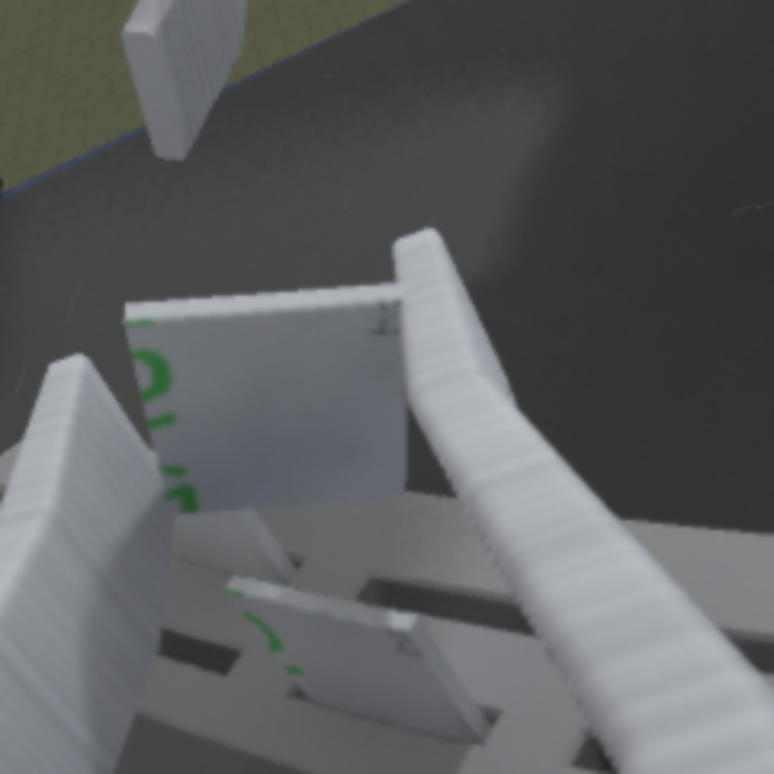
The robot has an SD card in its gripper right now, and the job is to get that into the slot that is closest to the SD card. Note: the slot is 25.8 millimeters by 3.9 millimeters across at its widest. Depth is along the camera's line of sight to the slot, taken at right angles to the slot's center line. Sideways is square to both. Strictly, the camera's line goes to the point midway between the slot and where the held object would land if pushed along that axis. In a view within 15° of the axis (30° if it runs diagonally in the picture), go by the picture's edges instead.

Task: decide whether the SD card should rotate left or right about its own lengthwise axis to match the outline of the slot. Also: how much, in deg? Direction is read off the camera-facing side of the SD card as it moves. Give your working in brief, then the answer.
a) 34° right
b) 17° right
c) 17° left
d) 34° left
Across its lower end, its midline runs from [170, 506] to [404, 488]
Matched to the slot, that would run from [188, 452] to [391, 546]
So it's rolled about 34° right
Answer: d

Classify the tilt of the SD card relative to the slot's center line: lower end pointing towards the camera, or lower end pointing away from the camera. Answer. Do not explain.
away

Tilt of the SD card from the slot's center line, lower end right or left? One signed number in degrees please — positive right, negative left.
-15
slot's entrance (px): [448, 603]
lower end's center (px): [287, 498]
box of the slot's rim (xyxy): [352, 572, 552, 634]
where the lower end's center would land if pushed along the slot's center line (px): [386, 644]
